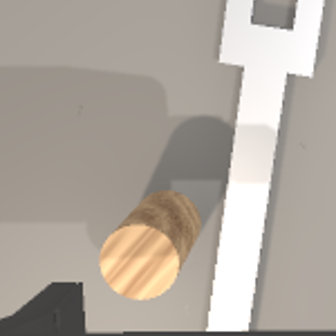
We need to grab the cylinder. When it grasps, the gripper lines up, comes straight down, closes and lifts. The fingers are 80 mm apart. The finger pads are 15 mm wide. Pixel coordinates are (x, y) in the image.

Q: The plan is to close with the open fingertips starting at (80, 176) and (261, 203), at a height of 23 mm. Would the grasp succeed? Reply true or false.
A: false
